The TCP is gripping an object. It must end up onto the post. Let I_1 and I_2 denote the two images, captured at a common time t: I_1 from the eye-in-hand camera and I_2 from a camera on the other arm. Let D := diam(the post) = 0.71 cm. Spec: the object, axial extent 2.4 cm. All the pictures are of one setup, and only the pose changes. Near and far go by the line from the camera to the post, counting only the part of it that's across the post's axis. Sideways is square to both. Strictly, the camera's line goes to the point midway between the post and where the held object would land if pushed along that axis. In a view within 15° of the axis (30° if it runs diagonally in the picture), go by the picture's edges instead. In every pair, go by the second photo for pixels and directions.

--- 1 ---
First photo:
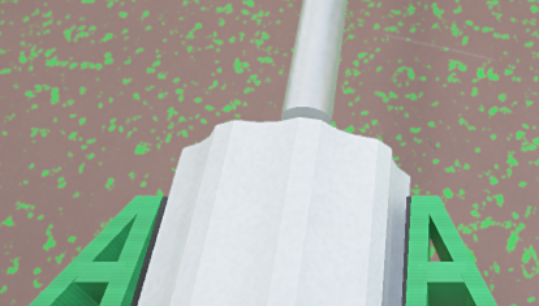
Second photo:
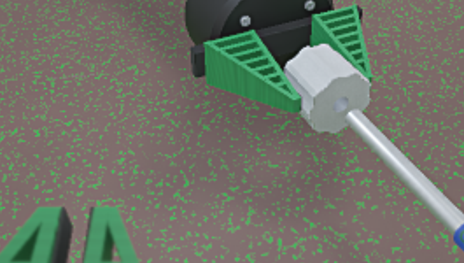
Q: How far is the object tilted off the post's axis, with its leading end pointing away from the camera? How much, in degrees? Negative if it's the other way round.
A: 0

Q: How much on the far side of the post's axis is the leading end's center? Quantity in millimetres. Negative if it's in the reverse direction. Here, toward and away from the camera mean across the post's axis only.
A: 0

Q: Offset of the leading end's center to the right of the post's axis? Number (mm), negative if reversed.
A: 0

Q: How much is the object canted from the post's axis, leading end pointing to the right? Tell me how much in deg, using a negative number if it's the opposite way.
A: 0
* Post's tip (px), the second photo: (352, 116)
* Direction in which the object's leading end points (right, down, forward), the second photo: [0.38, 0.47, -0.80]

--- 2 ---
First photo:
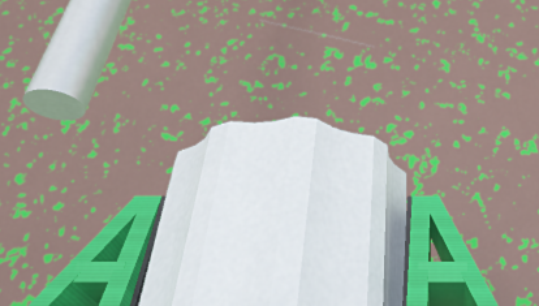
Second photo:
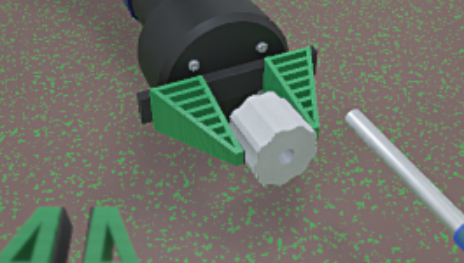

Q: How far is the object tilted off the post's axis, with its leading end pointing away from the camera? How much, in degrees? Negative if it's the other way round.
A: 1

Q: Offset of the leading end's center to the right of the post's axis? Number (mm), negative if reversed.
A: -30

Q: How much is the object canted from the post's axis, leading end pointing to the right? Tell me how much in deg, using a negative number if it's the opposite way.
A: 2
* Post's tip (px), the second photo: (352, 116)
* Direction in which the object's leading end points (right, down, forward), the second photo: [0.41, 0.47, -0.78]

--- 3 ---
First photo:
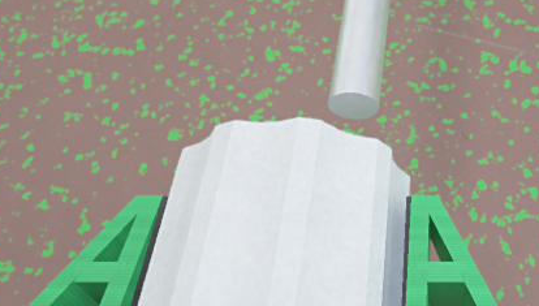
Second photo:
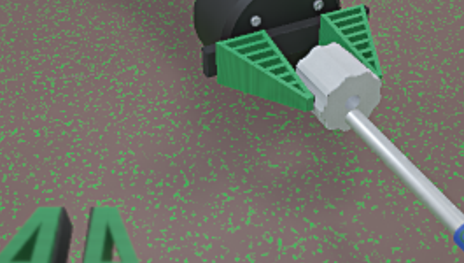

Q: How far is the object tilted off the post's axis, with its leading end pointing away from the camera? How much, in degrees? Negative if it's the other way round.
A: 1

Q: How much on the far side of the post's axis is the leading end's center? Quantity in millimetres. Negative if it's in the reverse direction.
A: 6

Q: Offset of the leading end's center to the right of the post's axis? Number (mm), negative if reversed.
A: 4

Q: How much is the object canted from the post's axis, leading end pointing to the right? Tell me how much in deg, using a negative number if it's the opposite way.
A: 1
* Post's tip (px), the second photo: (352, 116)
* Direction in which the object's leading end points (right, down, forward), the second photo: [0.40, 0.47, -0.79]

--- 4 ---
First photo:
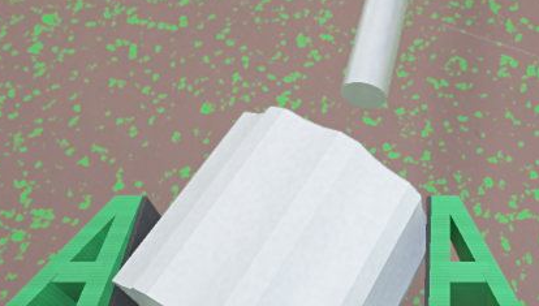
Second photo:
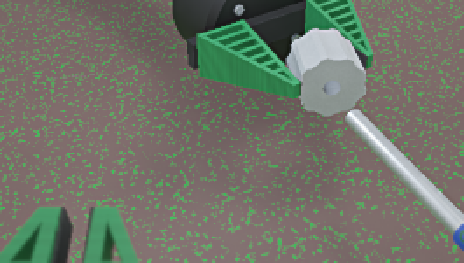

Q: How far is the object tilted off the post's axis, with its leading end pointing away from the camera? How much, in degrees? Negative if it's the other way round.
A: -13

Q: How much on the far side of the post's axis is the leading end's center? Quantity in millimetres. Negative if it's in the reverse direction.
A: -3

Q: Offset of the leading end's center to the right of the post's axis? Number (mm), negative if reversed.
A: 2

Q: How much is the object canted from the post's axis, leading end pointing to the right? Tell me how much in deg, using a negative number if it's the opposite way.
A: -15
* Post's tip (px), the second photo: (352, 116)
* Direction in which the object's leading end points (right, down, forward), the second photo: [0.05, 0.50, -0.86]
